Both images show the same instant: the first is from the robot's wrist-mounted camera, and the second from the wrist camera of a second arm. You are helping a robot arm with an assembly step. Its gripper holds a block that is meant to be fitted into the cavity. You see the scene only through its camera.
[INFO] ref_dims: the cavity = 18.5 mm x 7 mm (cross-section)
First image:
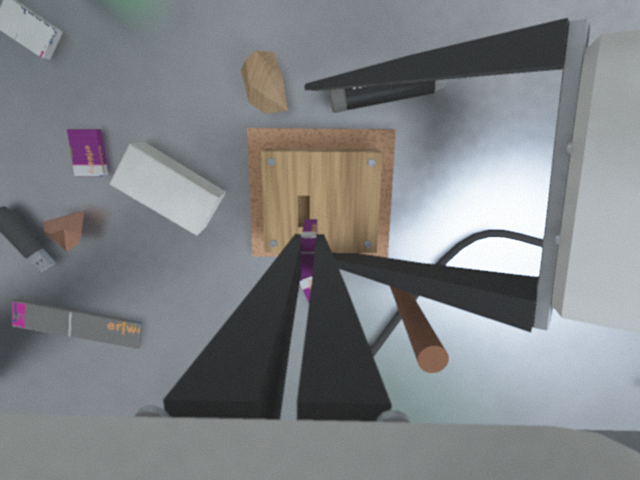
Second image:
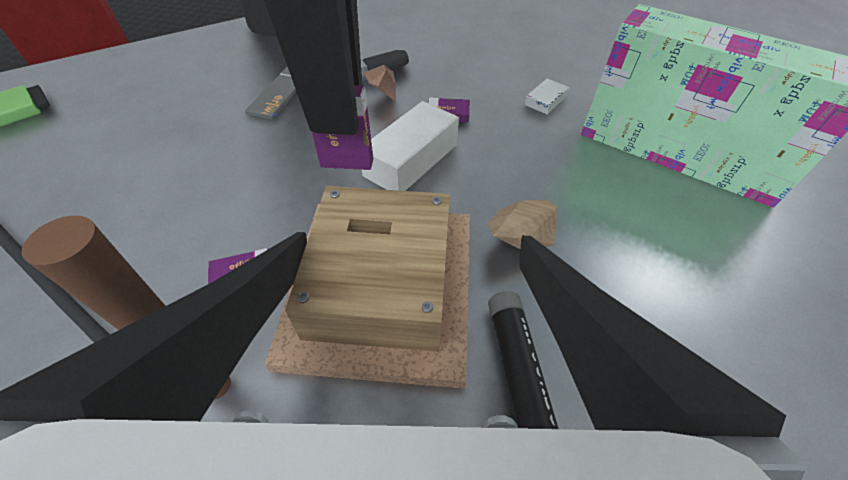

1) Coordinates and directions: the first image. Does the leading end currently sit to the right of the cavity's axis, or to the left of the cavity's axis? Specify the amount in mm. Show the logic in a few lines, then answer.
Leading end at [311, 236], cavity at [303, 211]
Gap along the axis ≈ 38.9 mm
Pushed straight in, it lands at [312, 217]
Its miss has a component of 8.8 px right
Scale that way ≈ 1.78 px/mm
Offset = 8.8 / 1.78 = 4.9 mm
So: 4.9 mm right
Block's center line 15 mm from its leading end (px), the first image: [309, 246]
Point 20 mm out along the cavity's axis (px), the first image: [302, 220]
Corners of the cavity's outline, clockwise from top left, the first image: [297, 195], [309, 195], [309, 227], [297, 227]
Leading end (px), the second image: [347, 163]
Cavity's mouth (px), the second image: [369, 226]
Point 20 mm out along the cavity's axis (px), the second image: [364, 193]
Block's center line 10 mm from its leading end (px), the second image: [343, 139]
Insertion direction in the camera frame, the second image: [-0.01, 0.63, 0.78]
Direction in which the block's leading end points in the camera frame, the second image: [0.00, 0.64, 0.77]
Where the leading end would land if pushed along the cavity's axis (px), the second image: [360, 235]
